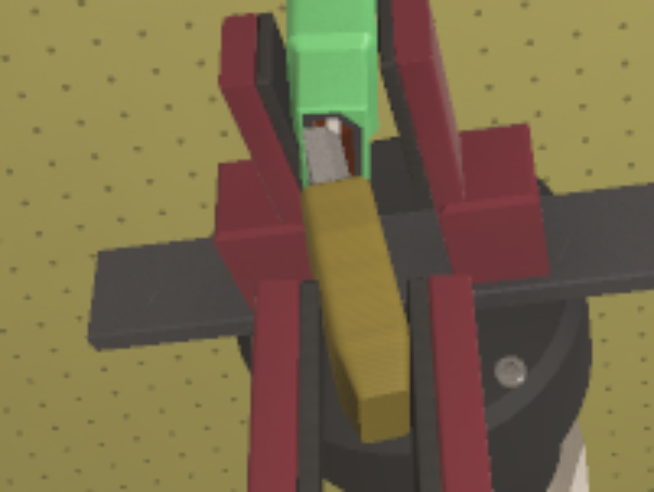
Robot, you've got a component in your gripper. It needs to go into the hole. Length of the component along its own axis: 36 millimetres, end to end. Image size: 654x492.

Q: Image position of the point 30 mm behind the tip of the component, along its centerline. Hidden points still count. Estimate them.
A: [373, 370]
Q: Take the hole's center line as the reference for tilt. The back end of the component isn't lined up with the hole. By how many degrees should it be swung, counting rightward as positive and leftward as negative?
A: -10°
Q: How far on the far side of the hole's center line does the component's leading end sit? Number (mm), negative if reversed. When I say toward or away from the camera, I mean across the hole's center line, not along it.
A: -3
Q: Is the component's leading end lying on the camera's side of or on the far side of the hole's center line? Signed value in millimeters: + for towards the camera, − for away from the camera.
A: +3
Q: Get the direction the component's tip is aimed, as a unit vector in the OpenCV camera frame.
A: [-0.20, -0.72, 0.67]
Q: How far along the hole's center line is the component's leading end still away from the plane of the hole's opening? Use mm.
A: 3 mm
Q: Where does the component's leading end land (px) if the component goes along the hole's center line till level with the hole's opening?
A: [323, 141]
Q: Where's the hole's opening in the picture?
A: [334, 155]
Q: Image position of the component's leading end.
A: [323, 161]
